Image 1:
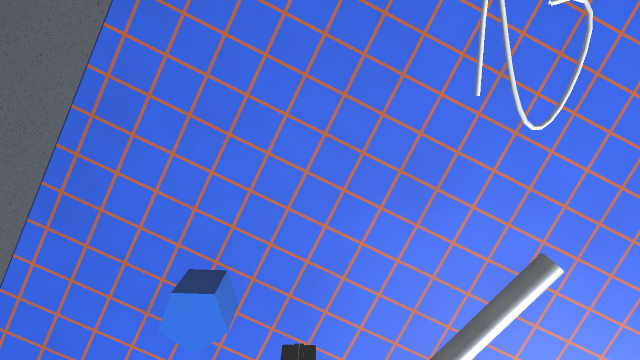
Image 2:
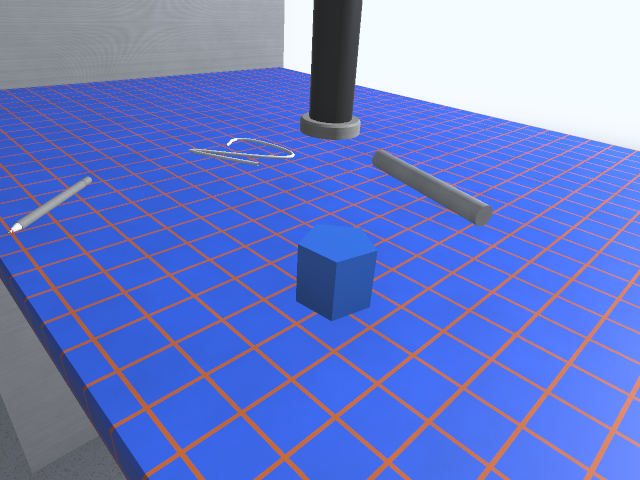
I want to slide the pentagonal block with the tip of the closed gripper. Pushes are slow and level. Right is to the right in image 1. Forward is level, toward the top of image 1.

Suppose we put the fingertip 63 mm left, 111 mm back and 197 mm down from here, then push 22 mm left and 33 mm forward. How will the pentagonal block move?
It slides, and turns clockwise by about 25° (seen from above).
